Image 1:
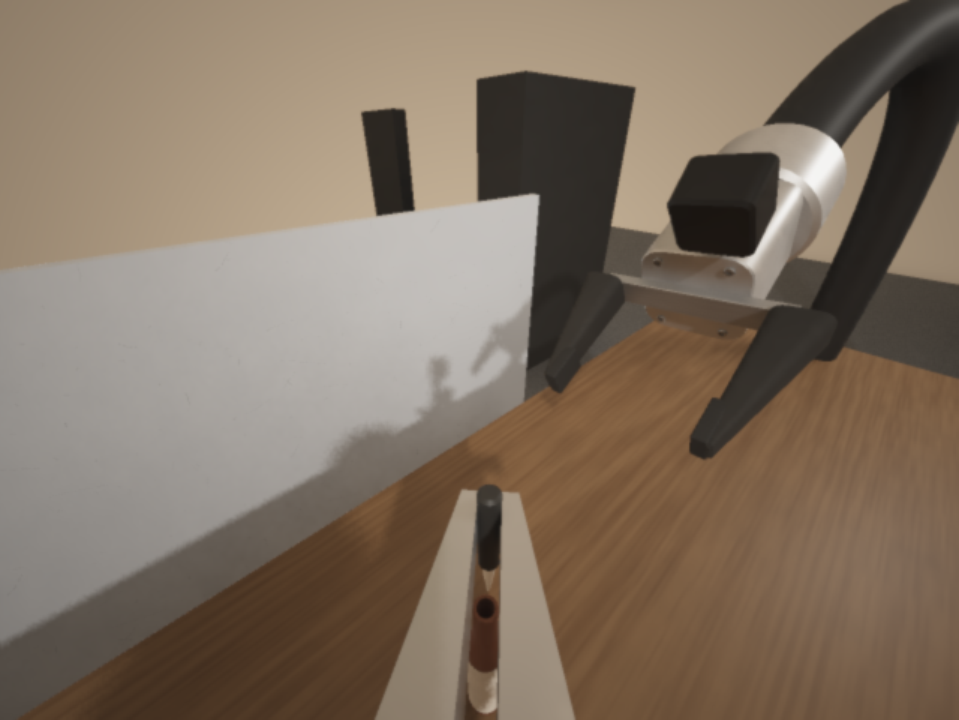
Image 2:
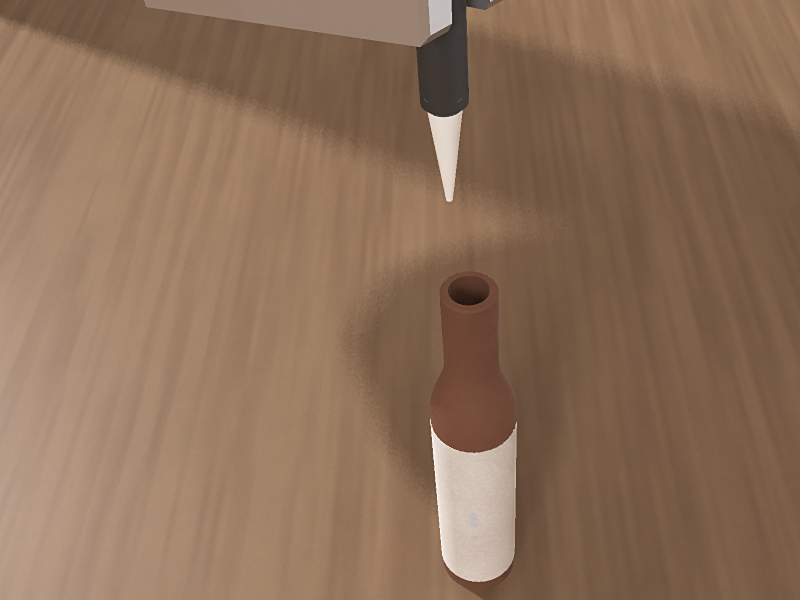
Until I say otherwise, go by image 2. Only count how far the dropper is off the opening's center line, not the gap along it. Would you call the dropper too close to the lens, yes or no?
No
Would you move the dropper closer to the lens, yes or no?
Yes
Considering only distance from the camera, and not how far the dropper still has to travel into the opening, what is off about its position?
It is too far from the camera
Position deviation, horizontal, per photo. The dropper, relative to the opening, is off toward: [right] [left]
Left
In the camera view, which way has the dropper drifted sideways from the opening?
To the left
